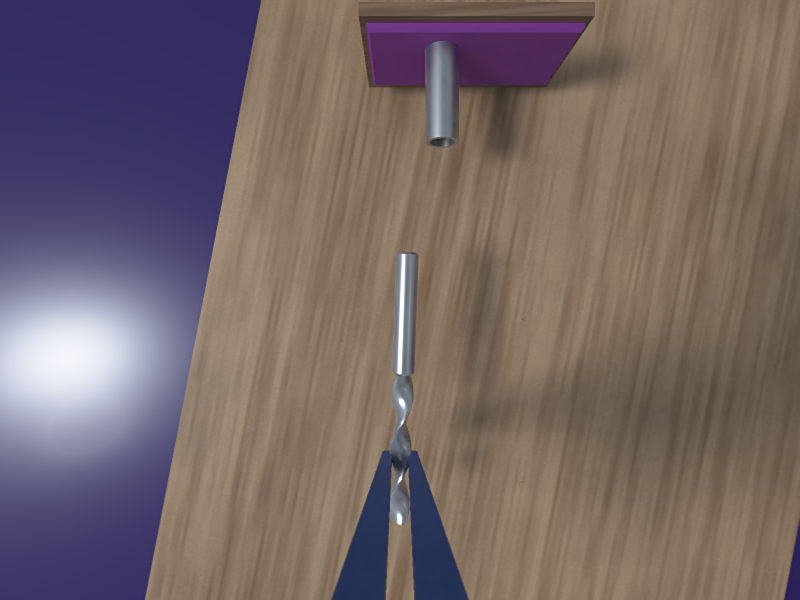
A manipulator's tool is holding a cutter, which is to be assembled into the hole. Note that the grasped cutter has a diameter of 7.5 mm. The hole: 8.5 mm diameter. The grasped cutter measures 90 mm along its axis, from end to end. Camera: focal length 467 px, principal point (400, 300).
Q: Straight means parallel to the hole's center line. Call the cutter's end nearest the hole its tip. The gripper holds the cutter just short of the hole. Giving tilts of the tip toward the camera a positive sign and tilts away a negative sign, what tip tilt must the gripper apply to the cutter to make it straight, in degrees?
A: -1.8°
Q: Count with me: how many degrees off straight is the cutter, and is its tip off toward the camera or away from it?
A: 1.8 degrees, toward the camera.
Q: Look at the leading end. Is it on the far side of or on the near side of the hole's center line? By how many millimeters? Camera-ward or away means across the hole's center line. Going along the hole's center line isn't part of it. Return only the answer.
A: Near side, 6.3 mm
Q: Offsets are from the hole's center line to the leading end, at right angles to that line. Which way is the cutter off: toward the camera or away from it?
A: Toward the camera, 6.3 mm.
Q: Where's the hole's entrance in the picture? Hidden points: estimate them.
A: (442, 142)
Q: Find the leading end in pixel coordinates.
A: (407, 252)
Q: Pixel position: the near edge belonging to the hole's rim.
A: (442, 138)
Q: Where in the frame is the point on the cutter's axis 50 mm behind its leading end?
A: (402, 403)
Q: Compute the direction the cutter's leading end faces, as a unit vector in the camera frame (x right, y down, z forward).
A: [0.03, -1.00, -0.03]
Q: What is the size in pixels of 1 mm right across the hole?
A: 2.9
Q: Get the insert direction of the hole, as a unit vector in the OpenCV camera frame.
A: [0.00, -1.00, 0.00]
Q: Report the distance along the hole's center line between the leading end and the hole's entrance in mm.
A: 38.2 mm
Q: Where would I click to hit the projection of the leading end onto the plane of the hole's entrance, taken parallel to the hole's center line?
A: (407, 136)
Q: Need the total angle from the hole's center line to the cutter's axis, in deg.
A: 2.7°
